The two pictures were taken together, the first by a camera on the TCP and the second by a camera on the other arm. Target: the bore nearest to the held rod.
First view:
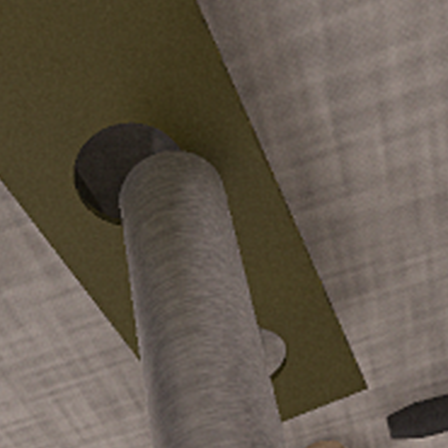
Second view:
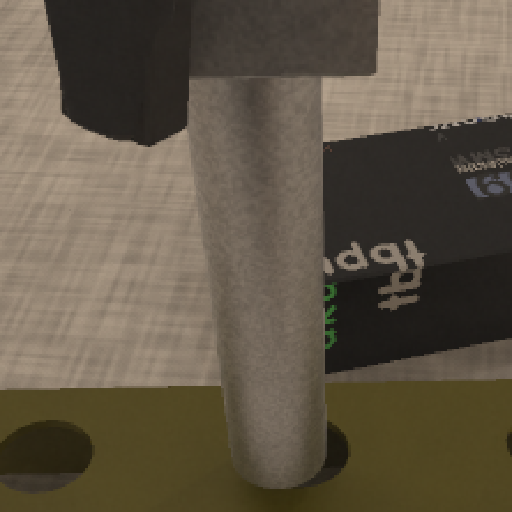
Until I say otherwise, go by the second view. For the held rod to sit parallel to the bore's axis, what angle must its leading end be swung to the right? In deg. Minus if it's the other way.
0
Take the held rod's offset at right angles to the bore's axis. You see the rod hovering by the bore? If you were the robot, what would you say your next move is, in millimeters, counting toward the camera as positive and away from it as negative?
-4.5 mm
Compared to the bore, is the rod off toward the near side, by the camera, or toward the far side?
Toward the near side, 4.5 mm.
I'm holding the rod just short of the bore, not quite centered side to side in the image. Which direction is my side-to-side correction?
Rightward.
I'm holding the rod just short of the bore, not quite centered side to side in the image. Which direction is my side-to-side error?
Leftward.
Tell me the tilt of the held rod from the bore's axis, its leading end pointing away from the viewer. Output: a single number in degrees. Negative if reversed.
+1
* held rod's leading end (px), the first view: (172, 200)
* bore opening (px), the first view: (130, 177)
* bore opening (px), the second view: (300, 450)
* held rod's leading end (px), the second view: (278, 452)
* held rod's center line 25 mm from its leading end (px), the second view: (269, 330)
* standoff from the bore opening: 4.4 mm
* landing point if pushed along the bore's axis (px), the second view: (280, 471)
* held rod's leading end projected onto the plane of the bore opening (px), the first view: (169, 181)
